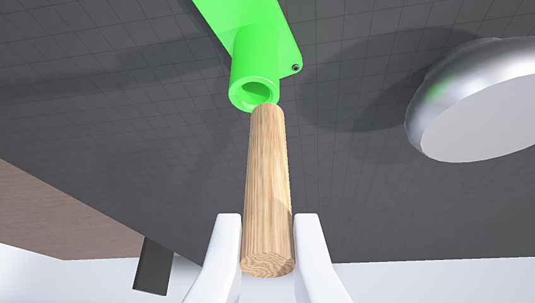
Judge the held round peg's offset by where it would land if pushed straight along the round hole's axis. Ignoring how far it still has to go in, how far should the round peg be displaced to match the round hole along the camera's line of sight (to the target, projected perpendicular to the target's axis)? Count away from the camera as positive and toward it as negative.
-1.9 mm

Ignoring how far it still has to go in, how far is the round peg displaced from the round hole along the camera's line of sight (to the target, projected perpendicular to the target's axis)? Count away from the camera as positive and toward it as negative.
+1.9 mm

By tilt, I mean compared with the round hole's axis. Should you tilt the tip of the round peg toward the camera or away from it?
toward

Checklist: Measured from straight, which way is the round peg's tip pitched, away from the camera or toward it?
The tip is pitched 15° away from the camera.

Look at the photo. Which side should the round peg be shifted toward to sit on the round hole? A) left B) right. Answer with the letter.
A

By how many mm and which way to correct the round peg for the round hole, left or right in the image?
7.6 mm left
